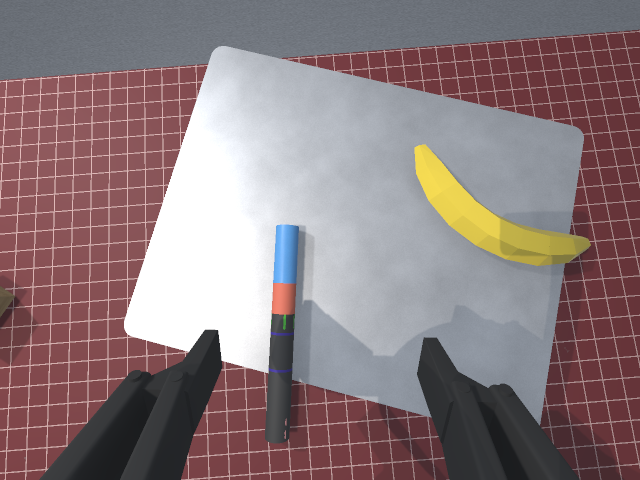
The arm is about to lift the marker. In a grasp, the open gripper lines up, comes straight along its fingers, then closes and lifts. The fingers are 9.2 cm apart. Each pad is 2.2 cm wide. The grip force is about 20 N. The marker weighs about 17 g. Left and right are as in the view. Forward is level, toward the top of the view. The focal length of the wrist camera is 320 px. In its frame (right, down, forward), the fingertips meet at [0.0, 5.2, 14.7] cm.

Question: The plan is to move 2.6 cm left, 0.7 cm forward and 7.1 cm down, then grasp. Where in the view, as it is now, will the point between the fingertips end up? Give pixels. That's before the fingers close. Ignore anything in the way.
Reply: [282, 319]

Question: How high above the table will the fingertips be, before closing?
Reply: 0.9 cm

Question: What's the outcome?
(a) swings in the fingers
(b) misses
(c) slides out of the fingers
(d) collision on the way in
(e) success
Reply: e

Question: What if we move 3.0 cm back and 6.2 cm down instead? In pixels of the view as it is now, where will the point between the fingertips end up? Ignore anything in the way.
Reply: [320, 380]

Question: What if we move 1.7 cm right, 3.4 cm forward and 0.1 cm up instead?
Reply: [356, 277]

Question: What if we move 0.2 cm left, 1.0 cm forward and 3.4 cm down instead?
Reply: [317, 321]

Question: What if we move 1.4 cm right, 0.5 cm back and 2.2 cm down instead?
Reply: [347, 353]

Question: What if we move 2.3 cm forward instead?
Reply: [319, 301]

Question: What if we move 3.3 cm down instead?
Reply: [320, 340]

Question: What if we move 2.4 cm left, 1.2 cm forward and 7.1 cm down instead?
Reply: [286, 312]

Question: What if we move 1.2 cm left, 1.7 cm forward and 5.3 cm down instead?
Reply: [301, 307]
